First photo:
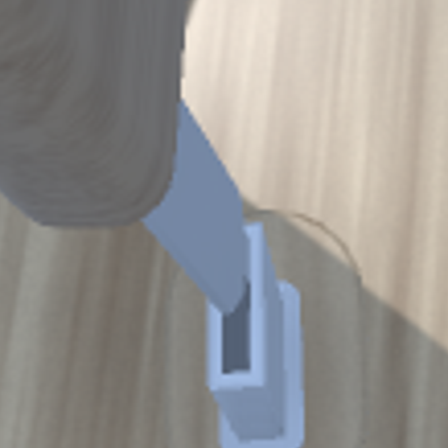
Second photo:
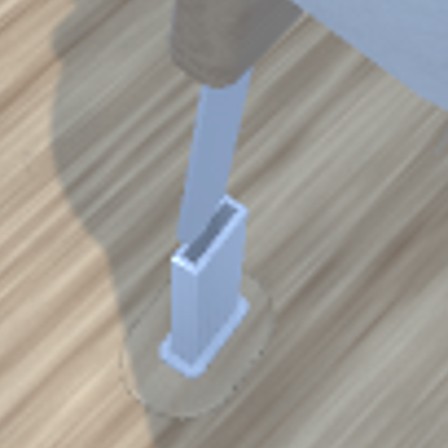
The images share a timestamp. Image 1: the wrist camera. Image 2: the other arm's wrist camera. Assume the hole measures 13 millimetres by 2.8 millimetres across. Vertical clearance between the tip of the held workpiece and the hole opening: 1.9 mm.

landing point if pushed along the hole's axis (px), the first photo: (244, 272)

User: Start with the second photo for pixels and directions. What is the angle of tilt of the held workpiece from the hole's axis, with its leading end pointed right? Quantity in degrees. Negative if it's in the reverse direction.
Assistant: -4

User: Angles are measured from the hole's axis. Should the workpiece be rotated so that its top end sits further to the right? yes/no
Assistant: no
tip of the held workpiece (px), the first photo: (243, 268)
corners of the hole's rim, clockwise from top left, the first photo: (220, 238), (248, 235), (251, 371), (221, 373)

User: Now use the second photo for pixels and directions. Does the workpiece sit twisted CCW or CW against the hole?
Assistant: It sits twisted 5° CW.

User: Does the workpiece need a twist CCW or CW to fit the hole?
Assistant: It needs a 5° twist CCW.
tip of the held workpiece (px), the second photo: (196, 236)
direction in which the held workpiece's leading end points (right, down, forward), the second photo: [-0.06, 0.48, 0.88]
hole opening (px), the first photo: (235, 303)

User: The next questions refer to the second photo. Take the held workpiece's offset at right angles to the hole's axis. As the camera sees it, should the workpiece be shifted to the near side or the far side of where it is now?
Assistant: the far side

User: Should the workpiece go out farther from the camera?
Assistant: Yes
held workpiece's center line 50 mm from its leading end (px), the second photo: (225, 89)
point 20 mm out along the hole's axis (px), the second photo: (214, 174)
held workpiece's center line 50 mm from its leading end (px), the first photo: (148, 138)
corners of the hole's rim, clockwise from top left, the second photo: (225, 201), (238, 209), (195, 264), (181, 255)
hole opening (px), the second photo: (210, 232)
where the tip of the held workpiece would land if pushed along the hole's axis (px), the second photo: (196, 241)

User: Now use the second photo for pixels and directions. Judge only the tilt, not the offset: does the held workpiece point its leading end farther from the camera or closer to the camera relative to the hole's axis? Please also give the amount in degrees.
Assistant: farther, 2°

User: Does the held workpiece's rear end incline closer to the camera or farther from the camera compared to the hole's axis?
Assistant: closer
